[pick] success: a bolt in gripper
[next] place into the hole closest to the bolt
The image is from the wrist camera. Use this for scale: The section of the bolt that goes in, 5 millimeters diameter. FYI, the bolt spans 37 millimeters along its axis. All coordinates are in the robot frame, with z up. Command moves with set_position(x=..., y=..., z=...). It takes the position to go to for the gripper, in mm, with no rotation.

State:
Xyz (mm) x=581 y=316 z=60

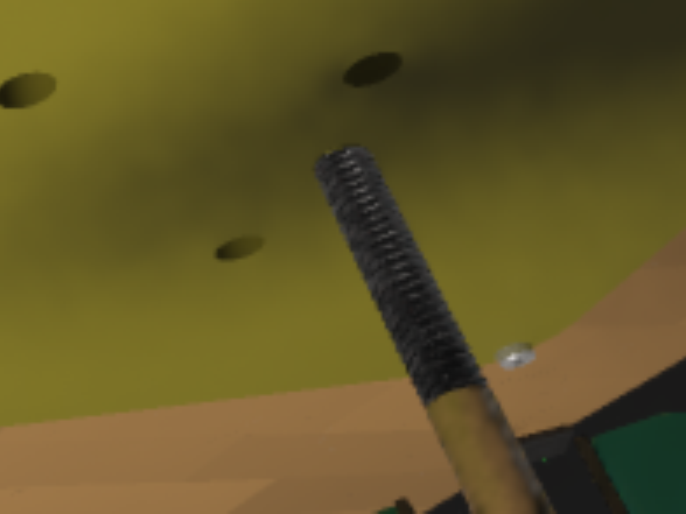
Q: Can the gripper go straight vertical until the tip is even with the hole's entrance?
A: set_position(x=581, y=316, z=51)
